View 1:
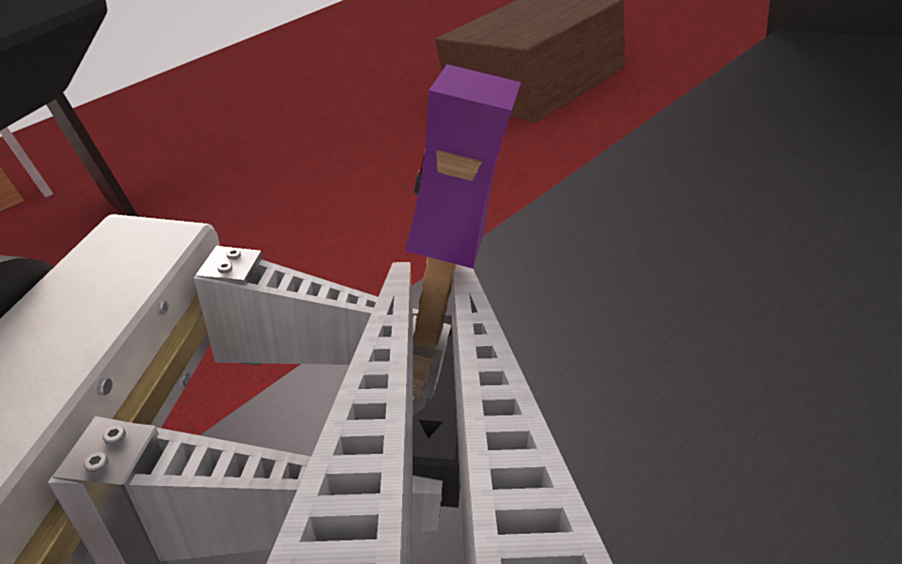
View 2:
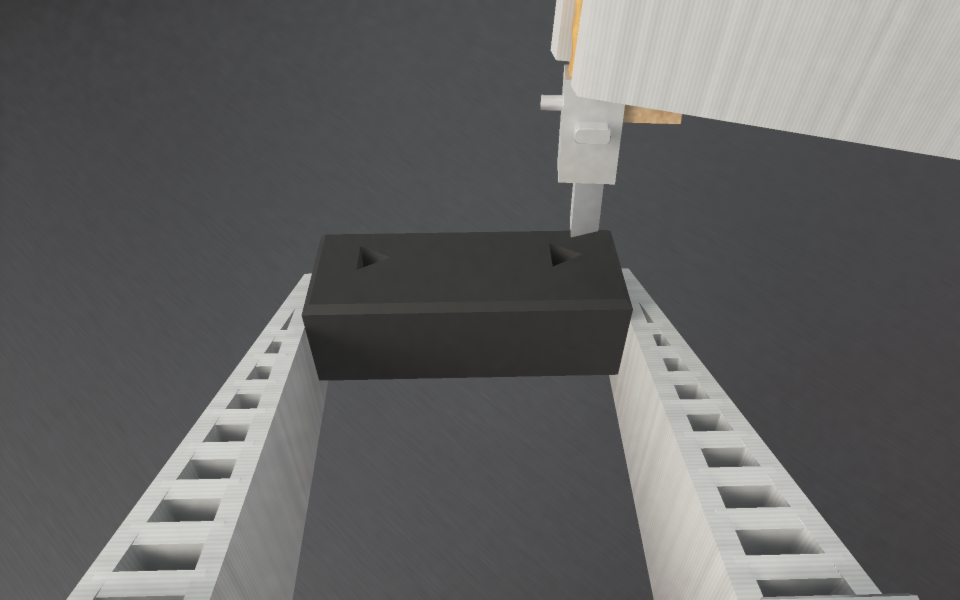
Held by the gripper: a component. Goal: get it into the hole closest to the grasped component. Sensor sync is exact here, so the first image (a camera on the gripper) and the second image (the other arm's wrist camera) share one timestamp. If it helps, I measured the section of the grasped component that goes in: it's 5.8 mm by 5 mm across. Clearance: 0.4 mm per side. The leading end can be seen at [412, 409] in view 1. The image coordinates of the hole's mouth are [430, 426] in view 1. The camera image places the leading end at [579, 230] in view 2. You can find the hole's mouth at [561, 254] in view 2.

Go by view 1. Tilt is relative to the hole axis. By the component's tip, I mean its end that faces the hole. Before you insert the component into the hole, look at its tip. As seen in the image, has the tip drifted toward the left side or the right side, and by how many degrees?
The left side, 9 degrees
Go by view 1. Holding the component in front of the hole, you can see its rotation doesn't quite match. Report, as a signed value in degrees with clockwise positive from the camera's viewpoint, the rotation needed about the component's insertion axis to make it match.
-7 degrees
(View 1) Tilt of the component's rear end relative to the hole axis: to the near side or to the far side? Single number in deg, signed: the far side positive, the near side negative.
-2
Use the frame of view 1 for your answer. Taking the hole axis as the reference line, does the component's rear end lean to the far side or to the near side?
Near side
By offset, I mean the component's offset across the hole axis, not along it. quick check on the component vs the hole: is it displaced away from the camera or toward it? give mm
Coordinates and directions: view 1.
toward the camera, 1.3 mm
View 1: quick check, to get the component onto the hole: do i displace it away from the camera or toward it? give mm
away from the camera, 1.3 mm
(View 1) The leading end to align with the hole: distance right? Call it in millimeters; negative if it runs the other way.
4.3
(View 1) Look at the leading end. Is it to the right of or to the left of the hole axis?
Left
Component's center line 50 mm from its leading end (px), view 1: [443, 253]
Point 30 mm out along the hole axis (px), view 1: [427, 344]
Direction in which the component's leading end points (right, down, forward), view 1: [-0.17, 0.77, 0.61]
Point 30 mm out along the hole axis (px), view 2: [577, 109]
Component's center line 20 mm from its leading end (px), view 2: [590, 119]
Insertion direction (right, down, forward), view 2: [0.00, 0.73, 0.69]
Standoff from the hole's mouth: 8.8 mm
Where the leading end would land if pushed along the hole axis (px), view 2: [574, 268]
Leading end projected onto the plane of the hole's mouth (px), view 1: [413, 431]
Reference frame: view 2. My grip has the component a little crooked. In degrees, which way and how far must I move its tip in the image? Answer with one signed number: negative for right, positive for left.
2°
